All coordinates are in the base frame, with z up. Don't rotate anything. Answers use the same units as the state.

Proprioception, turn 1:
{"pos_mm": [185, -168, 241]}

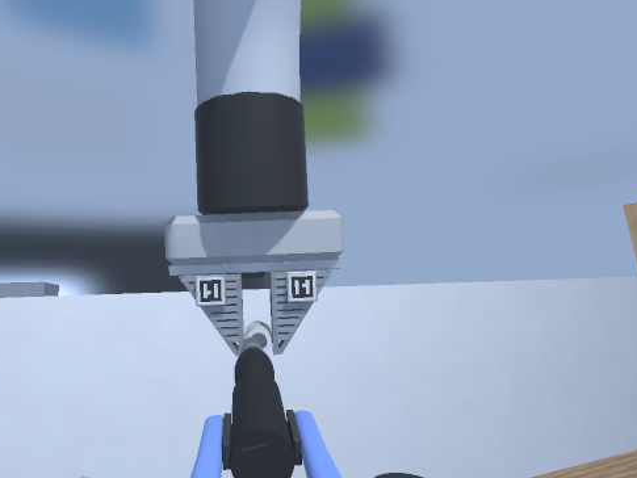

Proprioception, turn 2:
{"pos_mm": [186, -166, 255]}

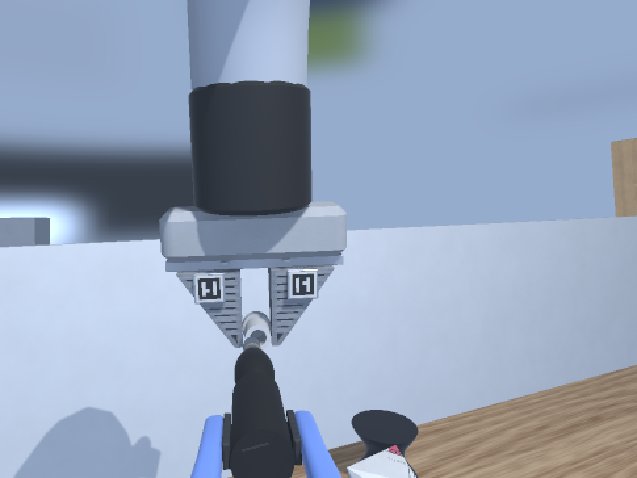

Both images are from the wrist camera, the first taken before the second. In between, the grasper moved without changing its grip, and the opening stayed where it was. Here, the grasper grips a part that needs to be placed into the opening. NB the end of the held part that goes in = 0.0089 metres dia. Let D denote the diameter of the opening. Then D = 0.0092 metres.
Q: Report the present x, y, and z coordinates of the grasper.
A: [186, -166, 255]
